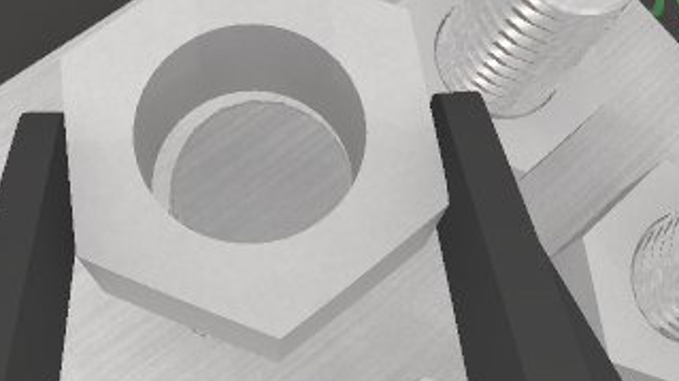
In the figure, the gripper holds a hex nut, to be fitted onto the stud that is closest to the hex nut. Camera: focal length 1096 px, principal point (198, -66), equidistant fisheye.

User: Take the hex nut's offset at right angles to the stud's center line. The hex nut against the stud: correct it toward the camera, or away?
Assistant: away
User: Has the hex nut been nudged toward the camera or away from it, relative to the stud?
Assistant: Toward it
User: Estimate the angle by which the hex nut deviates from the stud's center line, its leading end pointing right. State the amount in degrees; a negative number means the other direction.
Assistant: 5
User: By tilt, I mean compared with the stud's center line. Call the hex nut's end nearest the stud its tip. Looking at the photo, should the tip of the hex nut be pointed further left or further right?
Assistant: It should be pointed further left.
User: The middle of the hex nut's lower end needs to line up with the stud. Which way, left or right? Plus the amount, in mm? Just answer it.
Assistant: 1 mm right
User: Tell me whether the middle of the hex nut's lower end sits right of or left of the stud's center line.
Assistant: left
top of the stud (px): (264, 184)
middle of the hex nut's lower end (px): (252, 184)
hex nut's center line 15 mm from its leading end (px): (250, 146)
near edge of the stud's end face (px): (238, 263)
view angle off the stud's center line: 17°
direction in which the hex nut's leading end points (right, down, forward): [0.06, 0.49, 0.87]
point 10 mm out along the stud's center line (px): (272, 160)
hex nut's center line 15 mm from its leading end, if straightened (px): (264, 146)
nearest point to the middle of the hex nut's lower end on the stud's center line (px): (267, 174)
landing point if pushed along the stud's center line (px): (249, 193)
